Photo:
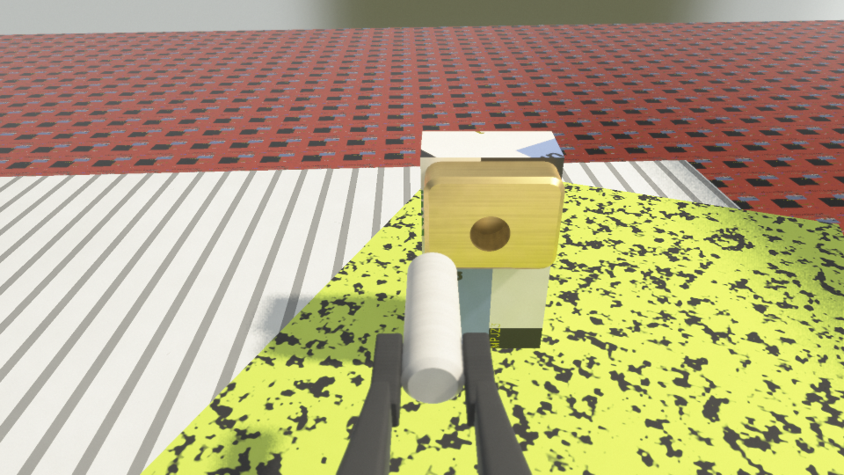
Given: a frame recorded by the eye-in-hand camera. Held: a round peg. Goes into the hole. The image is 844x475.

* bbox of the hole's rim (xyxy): [469, 216, 510, 251]
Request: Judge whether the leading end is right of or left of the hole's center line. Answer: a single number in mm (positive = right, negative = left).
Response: -21.6
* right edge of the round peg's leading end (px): (450, 268)
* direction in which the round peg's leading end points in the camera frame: [0.00, -0.52, 0.85]
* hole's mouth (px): (490, 234)
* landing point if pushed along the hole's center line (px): (433, 210)
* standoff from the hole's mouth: 41.5 mm
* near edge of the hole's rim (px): (489, 216)
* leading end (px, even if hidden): (432, 270)
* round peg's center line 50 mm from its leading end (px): (432, 383)
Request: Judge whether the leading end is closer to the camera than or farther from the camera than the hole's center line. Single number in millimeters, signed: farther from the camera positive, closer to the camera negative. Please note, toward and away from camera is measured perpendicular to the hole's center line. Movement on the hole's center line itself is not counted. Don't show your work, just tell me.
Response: -12.4
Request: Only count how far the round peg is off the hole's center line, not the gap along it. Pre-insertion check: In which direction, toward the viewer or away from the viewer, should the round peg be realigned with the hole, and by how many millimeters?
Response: Away from the viewer, 12.4 mm
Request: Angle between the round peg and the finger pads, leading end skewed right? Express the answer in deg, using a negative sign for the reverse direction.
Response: 0
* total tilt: 1°
